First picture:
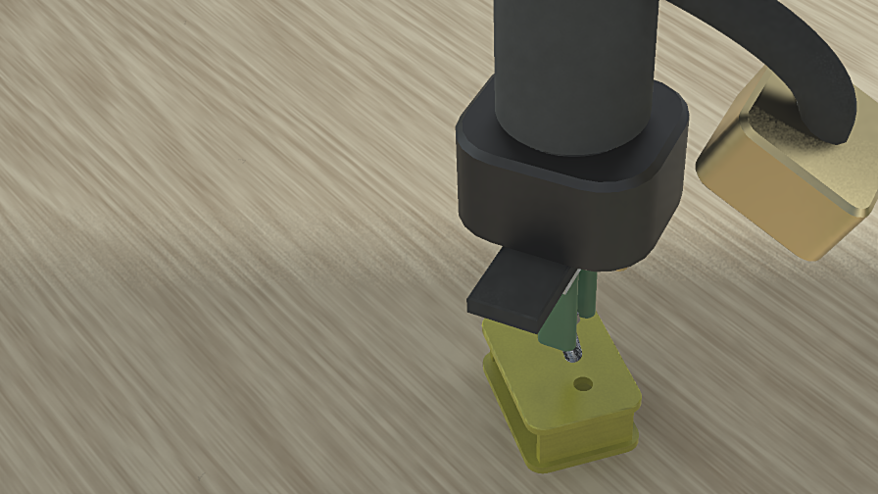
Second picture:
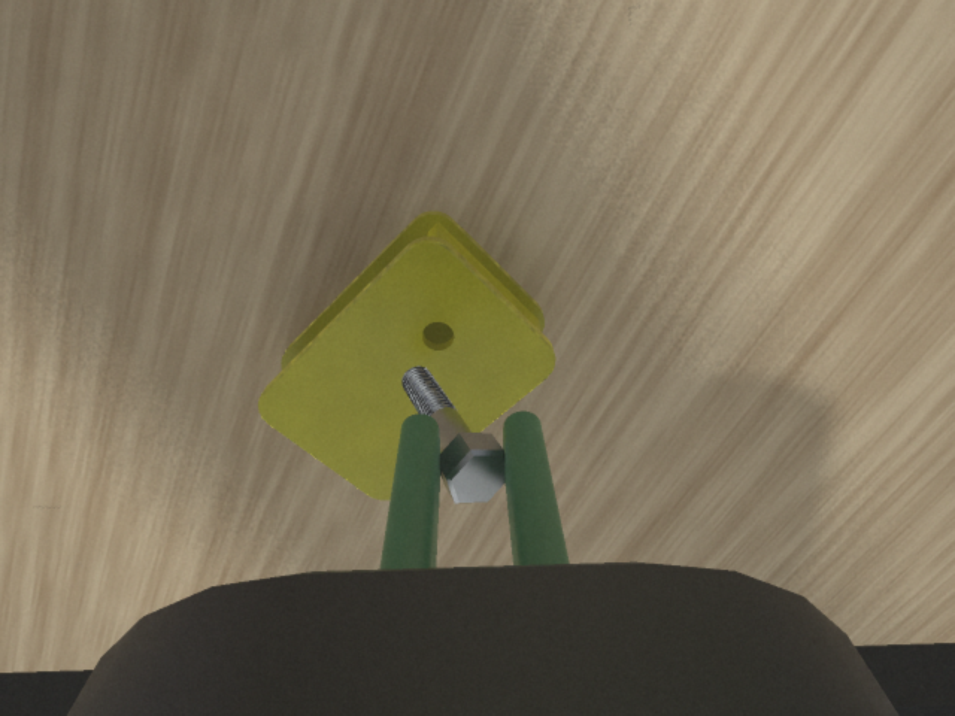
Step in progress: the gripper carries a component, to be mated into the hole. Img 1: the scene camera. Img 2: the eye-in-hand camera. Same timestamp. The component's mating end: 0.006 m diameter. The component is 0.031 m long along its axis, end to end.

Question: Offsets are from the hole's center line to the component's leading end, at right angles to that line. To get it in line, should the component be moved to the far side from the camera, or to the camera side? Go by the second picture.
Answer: To the camera side, 5.8 mm.
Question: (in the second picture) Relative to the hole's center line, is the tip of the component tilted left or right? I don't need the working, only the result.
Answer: left
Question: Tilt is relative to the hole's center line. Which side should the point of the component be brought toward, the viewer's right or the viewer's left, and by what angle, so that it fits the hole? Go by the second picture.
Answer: The viewer's right, 21°
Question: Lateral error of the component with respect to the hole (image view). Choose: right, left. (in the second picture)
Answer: Left
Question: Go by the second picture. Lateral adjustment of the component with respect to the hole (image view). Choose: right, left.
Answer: Right
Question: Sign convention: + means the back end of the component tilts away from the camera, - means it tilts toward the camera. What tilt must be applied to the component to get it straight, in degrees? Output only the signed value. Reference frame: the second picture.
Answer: +3
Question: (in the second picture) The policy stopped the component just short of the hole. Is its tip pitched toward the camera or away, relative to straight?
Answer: Its tip is pitched away from the camera.
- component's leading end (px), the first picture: (573, 354)
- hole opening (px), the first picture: (583, 384)
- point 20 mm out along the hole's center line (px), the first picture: (584, 339)
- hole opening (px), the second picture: (438, 336)
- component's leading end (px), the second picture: (416, 379)
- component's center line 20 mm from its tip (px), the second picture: (453, 437)
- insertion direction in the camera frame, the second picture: [-0.02, -0.47, 0.88]
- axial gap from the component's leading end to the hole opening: 7.4 mm
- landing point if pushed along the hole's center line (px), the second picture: (418, 360)
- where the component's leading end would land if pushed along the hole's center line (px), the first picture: (572, 370)
